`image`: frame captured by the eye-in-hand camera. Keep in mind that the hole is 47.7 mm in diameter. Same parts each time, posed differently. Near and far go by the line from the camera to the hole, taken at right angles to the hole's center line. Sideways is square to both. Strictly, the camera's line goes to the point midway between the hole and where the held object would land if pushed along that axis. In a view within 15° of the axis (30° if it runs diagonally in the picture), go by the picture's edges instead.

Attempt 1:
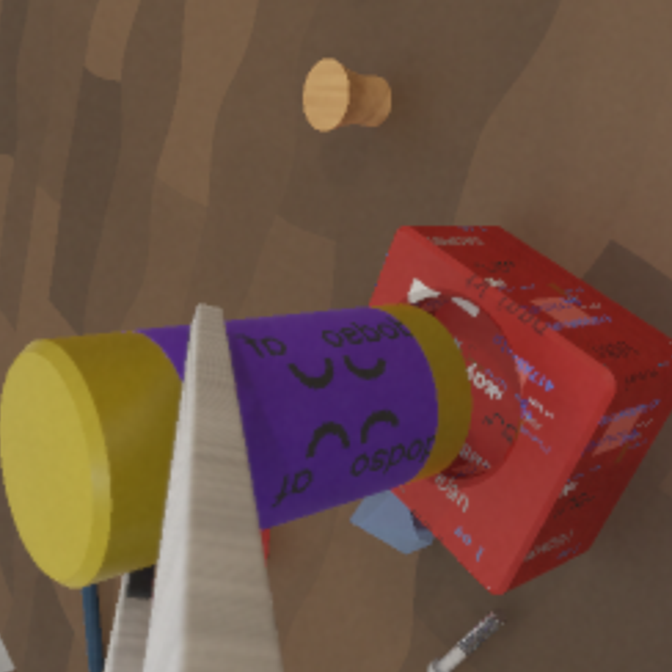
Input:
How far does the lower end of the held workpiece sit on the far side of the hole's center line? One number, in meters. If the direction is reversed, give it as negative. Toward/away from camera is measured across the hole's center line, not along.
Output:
-0.0021
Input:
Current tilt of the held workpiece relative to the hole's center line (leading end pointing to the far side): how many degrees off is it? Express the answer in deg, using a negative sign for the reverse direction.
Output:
0
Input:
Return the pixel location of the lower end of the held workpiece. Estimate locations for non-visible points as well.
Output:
(409, 389)
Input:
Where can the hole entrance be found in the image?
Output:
(439, 388)
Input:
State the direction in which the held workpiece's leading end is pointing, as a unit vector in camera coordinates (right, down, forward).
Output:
[0.72, -0.08, 0.68]

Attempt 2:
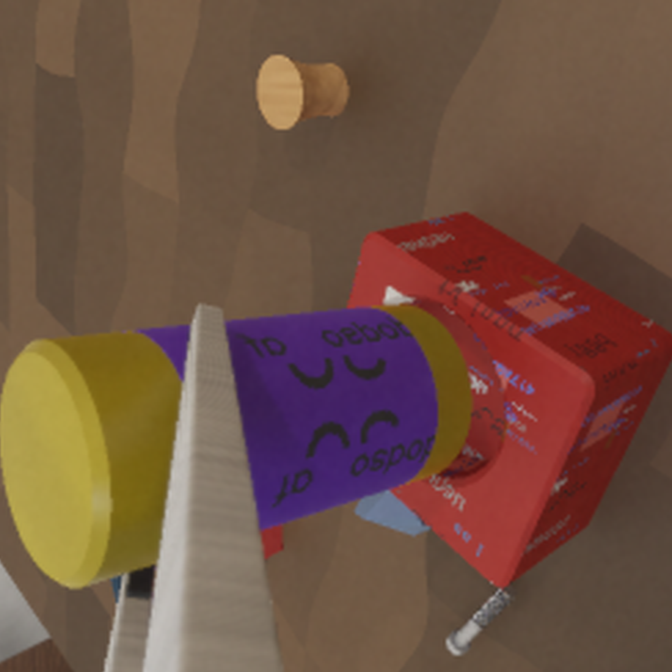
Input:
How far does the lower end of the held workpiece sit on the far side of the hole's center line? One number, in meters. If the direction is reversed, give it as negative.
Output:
-0.0061
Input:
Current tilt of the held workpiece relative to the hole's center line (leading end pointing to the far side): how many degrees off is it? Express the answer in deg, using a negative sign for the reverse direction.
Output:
3
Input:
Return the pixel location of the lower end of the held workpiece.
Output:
(409, 389)
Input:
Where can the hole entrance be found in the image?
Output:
(424, 392)
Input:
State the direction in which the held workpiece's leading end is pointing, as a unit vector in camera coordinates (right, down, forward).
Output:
[0.72, -0.08, 0.68]

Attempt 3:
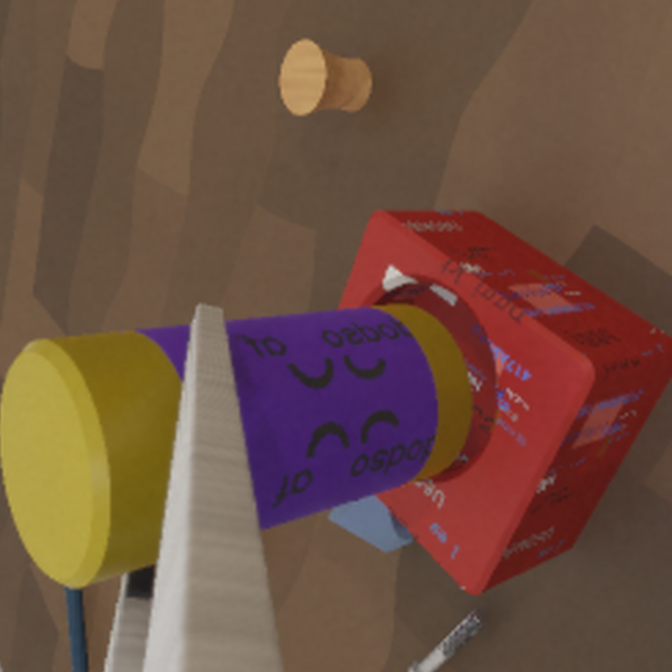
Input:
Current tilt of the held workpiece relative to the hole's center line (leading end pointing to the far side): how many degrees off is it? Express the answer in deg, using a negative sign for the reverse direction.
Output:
0
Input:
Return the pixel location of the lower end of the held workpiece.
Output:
(409, 390)
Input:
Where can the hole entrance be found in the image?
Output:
(414, 379)
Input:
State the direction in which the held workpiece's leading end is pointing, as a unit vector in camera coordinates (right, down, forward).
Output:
[0.73, -0.08, 0.68]

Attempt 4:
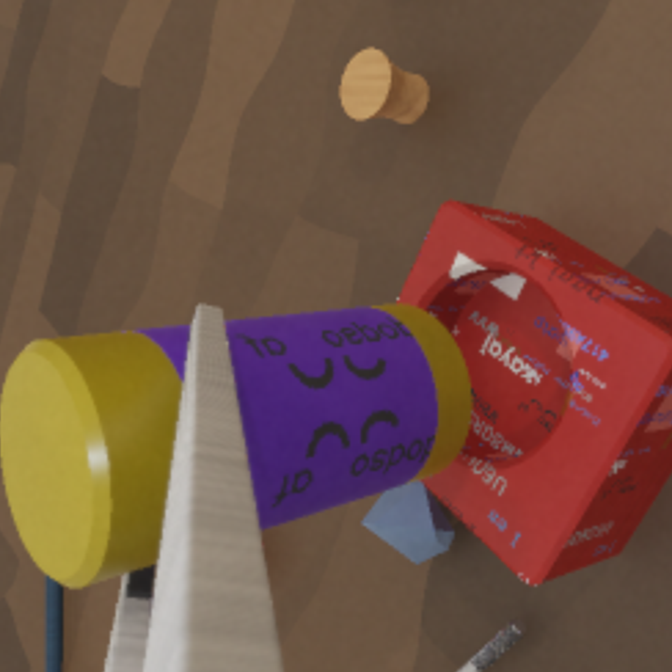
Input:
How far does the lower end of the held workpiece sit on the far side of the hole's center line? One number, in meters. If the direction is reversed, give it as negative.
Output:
0.0113
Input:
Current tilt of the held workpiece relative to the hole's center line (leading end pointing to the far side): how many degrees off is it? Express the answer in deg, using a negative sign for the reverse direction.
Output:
-3
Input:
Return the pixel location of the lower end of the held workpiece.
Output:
(409, 389)
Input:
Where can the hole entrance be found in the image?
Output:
(480, 364)
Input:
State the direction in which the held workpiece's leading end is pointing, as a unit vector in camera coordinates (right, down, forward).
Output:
[0.72, -0.08, 0.68]

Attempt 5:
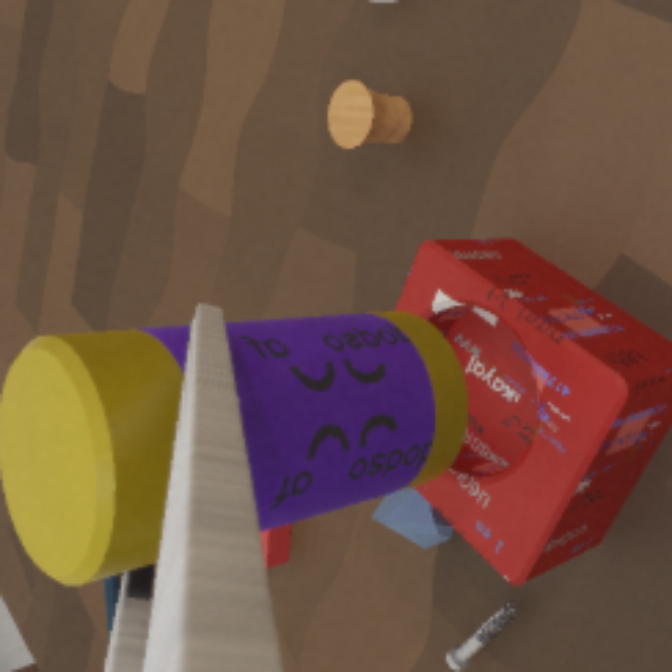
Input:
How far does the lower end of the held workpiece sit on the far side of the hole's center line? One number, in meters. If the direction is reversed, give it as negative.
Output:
-0.0069
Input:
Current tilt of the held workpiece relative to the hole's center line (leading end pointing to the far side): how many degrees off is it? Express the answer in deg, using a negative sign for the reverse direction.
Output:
2
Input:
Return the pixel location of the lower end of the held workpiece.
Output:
(405, 397)
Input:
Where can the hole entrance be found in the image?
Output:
(461, 392)
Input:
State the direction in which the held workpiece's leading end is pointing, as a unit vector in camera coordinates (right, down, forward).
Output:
[0.71, -0.05, 0.70]

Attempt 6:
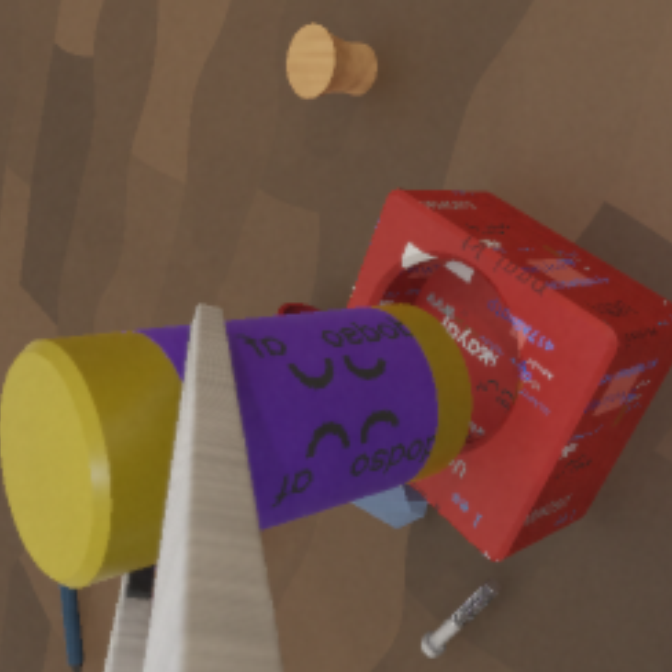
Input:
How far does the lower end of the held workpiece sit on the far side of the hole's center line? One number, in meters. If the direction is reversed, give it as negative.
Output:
0.0016
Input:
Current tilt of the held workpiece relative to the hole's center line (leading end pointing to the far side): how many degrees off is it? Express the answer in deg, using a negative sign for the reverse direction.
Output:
-2
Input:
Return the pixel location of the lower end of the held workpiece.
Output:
(409, 389)
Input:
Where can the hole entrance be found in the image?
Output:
(434, 353)
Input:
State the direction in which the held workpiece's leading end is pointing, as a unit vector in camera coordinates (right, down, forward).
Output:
[0.72, -0.08, 0.68]

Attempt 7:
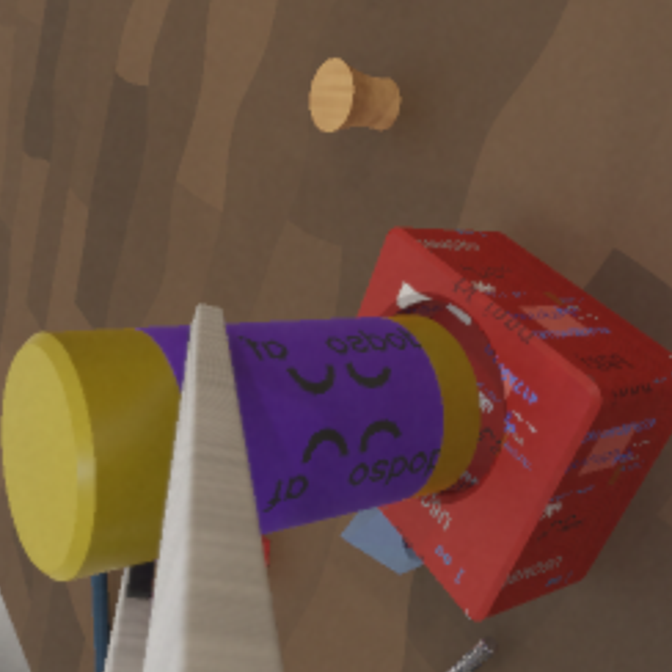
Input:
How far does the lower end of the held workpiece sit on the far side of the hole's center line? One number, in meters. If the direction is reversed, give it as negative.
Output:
-0.0012
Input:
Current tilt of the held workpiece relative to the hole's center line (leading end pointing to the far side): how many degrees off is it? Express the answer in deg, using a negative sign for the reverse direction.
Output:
0
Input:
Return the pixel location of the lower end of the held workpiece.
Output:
(420, 403)
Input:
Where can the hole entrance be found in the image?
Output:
(425, 397)
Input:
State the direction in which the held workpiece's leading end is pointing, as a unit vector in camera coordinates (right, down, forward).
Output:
[0.77, -0.04, 0.64]

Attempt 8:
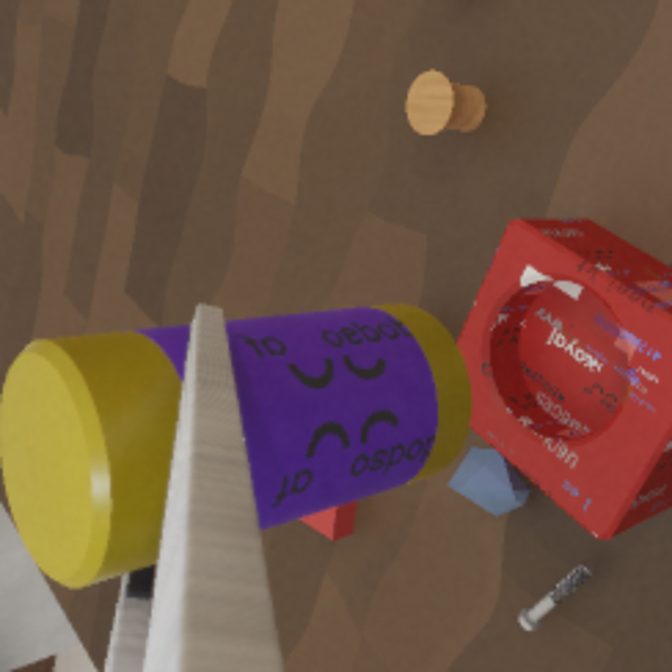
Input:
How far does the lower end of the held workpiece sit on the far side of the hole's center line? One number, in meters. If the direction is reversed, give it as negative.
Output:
0.0000
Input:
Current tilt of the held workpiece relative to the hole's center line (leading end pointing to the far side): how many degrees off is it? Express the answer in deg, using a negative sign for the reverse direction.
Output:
0
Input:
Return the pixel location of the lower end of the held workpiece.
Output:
(409, 389)
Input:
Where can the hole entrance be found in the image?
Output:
(550, 360)
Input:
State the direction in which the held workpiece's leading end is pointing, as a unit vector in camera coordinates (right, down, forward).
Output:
[0.72, -0.08, 0.68]
